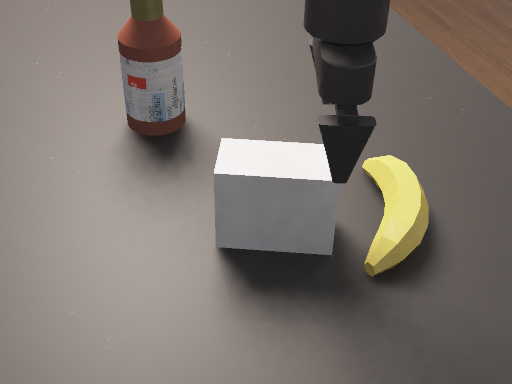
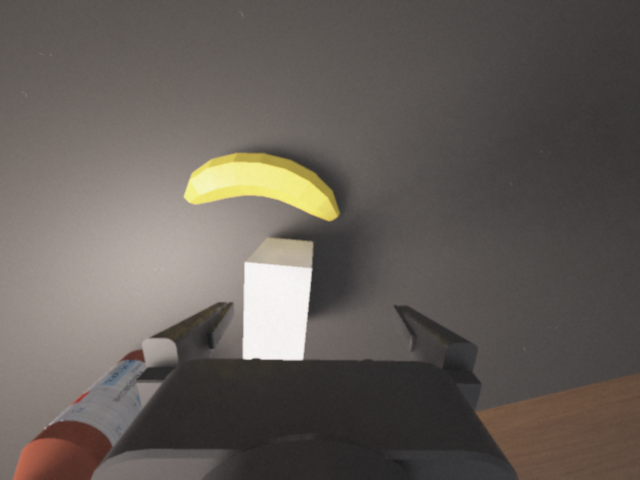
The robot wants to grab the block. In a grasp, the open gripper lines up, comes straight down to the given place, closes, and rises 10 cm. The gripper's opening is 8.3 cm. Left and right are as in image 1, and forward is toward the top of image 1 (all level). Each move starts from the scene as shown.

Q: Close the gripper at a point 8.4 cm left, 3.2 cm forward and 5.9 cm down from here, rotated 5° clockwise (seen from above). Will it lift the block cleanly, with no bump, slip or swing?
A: No.

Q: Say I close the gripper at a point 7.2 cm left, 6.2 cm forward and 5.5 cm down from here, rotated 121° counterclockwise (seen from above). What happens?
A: It slips out as the fingers close.

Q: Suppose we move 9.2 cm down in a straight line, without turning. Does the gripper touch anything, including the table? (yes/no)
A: yes

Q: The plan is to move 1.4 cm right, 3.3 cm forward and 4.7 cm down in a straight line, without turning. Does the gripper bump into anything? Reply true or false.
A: false

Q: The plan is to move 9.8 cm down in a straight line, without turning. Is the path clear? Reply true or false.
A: false

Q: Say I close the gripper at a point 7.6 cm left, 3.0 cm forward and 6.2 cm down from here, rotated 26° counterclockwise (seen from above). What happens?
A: It slips out of the fingers as they lift.

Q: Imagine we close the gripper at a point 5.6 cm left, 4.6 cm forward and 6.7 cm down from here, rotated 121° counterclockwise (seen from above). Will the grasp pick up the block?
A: No.

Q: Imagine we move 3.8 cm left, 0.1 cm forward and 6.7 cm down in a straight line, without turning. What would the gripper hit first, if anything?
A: The block

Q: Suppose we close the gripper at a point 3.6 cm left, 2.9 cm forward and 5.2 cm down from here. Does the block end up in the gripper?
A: Yes

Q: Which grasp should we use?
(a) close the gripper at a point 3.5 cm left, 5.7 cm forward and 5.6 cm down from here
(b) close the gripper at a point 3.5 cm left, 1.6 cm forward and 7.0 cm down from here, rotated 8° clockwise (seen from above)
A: (b)

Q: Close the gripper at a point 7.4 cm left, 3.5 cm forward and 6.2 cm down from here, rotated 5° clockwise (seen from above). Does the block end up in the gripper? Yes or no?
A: Yes

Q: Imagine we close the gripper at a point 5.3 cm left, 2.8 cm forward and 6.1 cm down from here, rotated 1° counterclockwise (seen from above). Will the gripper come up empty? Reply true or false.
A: false

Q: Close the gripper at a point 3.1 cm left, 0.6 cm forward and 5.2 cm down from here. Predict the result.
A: A finger hits the block on the way in.
